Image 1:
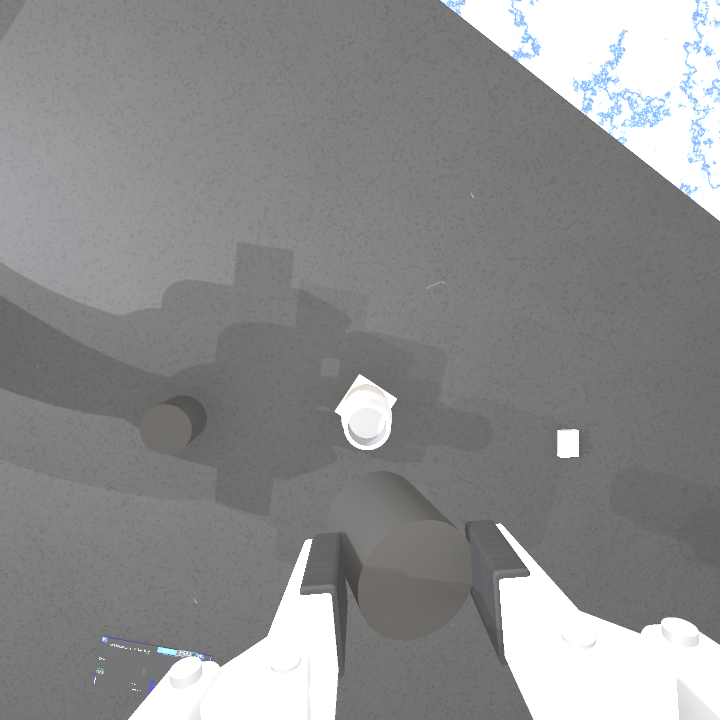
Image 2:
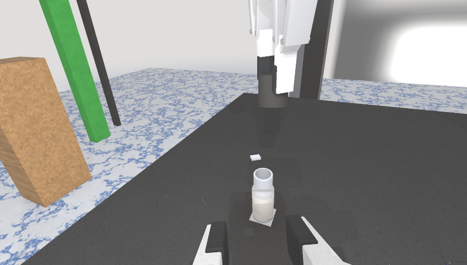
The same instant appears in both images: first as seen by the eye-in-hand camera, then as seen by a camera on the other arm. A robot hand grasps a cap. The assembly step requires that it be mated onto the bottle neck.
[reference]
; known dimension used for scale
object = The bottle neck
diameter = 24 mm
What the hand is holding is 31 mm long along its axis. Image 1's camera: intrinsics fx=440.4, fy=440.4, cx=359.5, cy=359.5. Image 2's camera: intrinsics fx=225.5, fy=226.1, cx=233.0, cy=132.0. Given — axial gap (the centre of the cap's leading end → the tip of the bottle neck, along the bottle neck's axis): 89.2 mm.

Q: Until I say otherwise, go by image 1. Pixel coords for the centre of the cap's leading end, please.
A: (375, 518)

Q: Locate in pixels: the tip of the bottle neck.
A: (367, 426)

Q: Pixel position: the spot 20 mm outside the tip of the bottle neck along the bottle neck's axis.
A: (367, 435)

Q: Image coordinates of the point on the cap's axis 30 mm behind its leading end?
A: (416, 577)

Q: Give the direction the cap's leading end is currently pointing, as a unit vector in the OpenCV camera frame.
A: [-0.30, -0.13, 0.95]

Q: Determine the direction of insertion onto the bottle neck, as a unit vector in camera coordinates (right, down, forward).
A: [0.00, -0.04, 1.00]

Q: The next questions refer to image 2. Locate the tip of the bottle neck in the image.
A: (263, 173)

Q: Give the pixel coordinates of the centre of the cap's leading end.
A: (272, 106)

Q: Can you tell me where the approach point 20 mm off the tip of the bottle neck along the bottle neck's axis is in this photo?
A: (263, 161)

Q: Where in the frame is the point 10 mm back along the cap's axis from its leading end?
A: (272, 96)

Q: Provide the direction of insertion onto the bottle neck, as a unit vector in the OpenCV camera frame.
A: [0.06, 0.86, 0.51]

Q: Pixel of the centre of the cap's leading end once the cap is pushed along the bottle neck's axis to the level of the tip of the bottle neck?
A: (270, 171)

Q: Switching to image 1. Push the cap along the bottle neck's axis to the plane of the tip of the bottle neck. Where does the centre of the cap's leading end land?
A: (369, 447)

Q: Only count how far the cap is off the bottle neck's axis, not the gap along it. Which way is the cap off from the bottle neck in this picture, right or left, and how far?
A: Right, 1.2 mm

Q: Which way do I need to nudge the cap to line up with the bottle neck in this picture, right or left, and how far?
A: Left, 1.2 mm

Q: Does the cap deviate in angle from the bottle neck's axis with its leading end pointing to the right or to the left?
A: left

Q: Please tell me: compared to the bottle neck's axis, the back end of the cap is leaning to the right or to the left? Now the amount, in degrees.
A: right, 17°

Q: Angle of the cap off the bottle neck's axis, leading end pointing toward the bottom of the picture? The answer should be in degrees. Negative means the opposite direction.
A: -5

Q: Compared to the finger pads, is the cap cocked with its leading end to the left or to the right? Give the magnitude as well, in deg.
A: left, 17°

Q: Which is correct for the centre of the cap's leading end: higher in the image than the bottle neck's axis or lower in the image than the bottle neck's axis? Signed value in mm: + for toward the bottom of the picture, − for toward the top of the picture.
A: 10.5

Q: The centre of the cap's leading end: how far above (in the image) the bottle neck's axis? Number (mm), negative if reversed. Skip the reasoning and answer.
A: -10.5
